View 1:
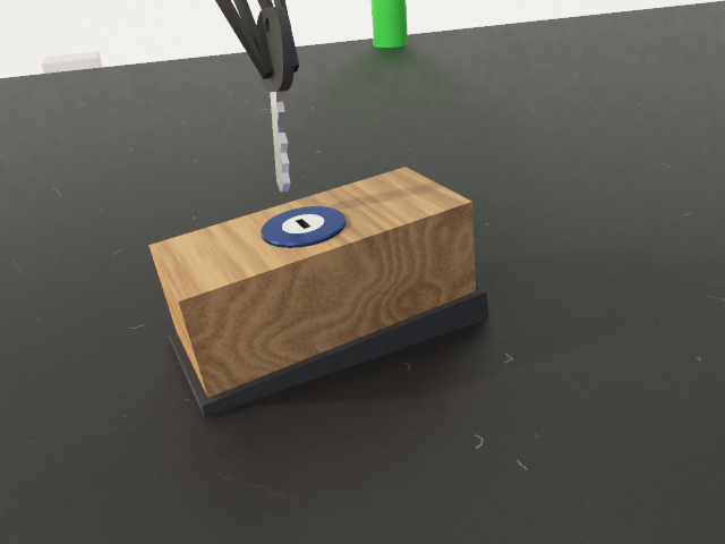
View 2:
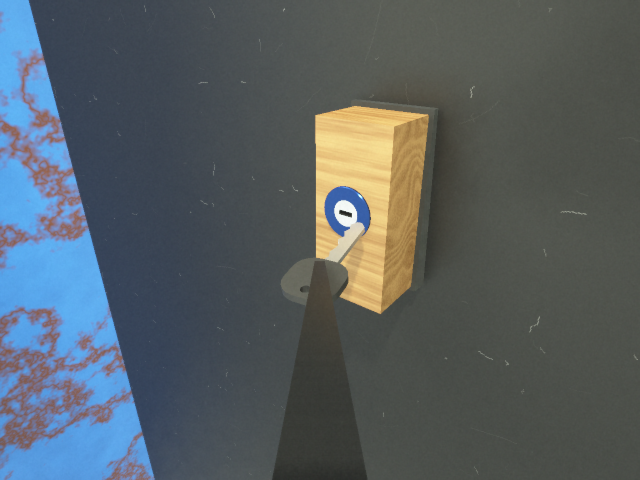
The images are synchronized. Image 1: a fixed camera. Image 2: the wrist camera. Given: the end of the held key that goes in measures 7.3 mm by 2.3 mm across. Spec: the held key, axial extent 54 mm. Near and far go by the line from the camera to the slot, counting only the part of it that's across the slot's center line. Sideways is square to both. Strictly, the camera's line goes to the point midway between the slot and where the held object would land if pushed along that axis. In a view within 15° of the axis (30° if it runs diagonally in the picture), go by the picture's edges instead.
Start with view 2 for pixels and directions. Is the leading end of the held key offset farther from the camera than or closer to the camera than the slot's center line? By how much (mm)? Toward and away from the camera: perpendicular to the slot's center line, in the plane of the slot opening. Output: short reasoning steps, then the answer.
View 2: tip at [359, 224], slot at [345, 213]
View 1: tip at [284, 191], slot at [303, 223]
Let g be the gap along the axis, d the offset away from view 2's camera, and s the offset downward in view 2
s ≈ 7.8 mm
In view 2 it looks -3.3 mm out along the axis: 0.64 g + 0.76 d - 0.02 s = -3.3
In view 1 it looks 11.3 mm out along the axis: 0.91 g - 0.23 d + 0.34 s = 11.3
Solving: g = 7.0 mm, d = -10.0 mm
So: closer, 10.0 mm

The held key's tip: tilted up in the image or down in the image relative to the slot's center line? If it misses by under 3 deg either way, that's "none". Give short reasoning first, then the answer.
Tip at [359, 224]
50 mm back along its center line: [305, 292]
If it were straight, that would be at [286, 267]
The difference has a component of 31.1 px down in the image
At about 2.68 px/mm, that's 31.1 / 2.68 = 11.6 mm
Its rear end leans asin(11.6 / 50) = 13° that way, so its tip points up in the image
So: up

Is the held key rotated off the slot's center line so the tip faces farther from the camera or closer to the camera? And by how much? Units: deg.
farther, 1 deg
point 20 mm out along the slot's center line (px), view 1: [291, 162]
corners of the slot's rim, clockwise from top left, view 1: [294, 220], [302, 218], [311, 226], [303, 229]
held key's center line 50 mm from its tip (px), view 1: [272, 23]
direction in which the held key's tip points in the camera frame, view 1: [0.03, 0.95, 0.29]
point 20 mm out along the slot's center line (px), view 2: [320, 227]
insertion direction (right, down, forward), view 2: [0.61, -0.34, 0.71]
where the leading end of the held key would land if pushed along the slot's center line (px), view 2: [368, 219]
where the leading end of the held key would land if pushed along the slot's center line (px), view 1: [288, 210]

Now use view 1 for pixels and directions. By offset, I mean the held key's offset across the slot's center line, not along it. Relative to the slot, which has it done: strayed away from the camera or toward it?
away

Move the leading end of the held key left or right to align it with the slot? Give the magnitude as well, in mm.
right, 3.9 mm
